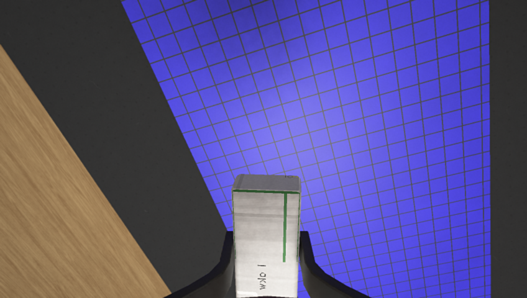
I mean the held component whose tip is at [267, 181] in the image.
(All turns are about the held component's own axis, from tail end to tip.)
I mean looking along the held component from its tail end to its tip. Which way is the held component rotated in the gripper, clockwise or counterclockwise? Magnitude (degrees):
4 deg counterclockwise
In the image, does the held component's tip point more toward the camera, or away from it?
toward
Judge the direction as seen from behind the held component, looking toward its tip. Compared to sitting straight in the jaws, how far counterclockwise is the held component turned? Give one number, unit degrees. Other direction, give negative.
4
